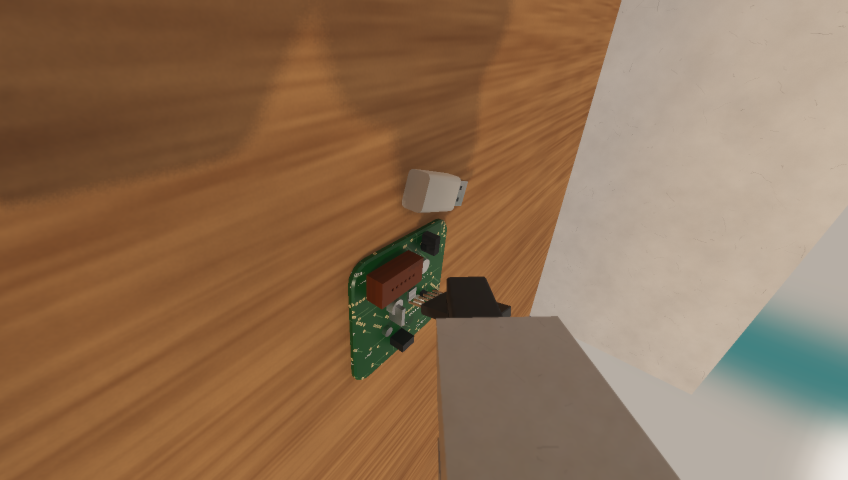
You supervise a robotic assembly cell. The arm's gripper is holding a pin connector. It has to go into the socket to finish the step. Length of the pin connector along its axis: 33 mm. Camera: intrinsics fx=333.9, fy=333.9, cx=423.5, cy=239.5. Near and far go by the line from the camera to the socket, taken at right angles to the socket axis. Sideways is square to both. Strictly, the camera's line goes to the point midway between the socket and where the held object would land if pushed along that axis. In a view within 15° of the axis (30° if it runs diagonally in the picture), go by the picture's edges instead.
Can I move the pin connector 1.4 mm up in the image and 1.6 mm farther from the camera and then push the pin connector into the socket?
No. Swing the pin connector's rear end 8.3° down in the image and 15.6° farther from the camera, pivoting on its tip. Twist it 6.6° counterclockwise, as seen from its rear end. Then make that move, and push it straight in.
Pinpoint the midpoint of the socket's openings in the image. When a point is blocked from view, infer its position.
x=403, y=282
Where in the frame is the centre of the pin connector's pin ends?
x=421, y=296
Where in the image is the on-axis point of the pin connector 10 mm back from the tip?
x=442, y=302
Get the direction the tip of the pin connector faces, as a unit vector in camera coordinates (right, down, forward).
[-0.73, -0.12, 0.67]
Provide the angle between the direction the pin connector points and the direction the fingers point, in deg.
47.1°
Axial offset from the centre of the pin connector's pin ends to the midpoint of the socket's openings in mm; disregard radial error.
10.3 mm
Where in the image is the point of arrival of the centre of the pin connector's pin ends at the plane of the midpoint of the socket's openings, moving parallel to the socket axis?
x=400, y=284
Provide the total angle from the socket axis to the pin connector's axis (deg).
17.6°
